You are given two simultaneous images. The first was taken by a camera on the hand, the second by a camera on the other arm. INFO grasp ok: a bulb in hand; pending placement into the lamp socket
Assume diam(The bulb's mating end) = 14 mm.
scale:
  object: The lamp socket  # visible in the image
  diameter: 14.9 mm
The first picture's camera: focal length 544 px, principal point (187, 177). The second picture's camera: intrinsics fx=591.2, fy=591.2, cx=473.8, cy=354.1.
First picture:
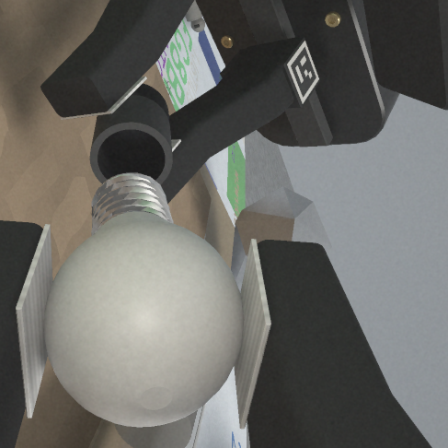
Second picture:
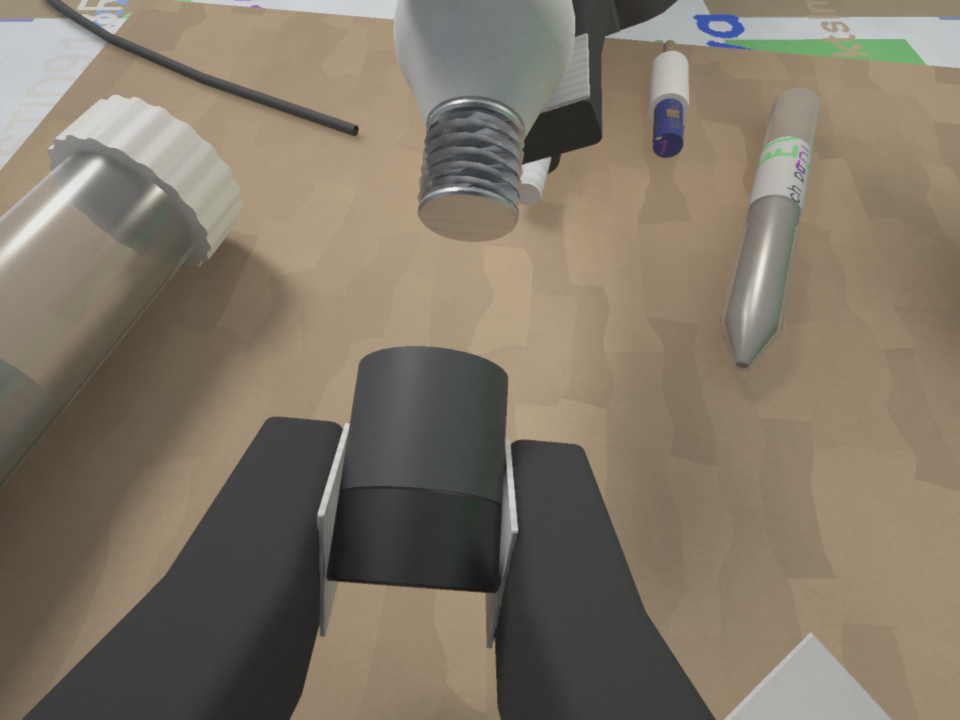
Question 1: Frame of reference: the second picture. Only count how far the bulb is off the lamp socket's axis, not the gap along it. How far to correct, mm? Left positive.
2 mm

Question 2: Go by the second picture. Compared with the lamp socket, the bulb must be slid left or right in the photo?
Left

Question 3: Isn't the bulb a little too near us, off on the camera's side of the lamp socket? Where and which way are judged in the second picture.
Yes

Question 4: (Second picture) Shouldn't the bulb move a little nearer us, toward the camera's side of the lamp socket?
No

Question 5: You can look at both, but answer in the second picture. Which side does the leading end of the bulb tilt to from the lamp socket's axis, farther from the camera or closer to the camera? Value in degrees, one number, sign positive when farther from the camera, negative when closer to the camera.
6.3

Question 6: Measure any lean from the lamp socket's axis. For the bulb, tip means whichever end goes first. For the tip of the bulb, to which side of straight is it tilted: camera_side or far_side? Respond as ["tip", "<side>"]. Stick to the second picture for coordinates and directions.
["tip", "far_side"]
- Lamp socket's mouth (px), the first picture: (131, 159)
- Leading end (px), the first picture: (129, 204)
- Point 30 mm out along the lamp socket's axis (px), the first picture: (127, 243)
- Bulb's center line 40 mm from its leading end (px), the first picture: (153, 375)
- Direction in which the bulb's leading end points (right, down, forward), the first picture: [-0.16, -0.46, 0.87]
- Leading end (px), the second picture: (467, 220)
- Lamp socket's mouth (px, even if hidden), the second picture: (433, 375)
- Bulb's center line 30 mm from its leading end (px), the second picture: (484, 37)
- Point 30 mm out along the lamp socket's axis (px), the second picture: (454, 175)
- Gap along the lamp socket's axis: 22 mm
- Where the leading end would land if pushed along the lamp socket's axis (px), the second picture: (453, 373)
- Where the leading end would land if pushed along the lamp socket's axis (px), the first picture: (132, 148)

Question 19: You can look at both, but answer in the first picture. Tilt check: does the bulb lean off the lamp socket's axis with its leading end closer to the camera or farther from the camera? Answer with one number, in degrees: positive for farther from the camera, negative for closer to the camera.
3.1
